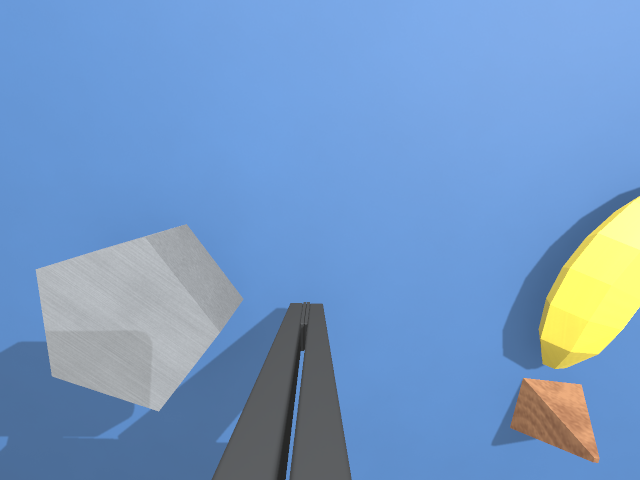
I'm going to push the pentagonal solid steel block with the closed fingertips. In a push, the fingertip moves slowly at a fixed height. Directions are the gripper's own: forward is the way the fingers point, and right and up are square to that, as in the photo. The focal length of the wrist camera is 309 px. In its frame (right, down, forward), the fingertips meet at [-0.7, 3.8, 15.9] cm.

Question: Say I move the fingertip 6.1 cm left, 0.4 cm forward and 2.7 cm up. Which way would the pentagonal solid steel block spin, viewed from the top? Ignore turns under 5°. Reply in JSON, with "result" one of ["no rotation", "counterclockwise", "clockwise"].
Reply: {"result": "counterclockwise"}

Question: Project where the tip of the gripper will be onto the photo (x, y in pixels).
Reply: [186, 261]

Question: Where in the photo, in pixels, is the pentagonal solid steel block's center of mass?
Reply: [147, 310]

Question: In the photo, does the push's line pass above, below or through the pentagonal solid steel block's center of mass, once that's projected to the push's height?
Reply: Above it

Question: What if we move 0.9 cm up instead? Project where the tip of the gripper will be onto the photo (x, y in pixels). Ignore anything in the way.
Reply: [306, 298]

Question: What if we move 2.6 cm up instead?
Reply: [306, 269]

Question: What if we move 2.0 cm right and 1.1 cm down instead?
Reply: [344, 333]

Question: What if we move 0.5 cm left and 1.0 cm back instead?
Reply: [295, 326]

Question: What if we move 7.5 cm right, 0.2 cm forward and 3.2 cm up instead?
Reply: [462, 259]
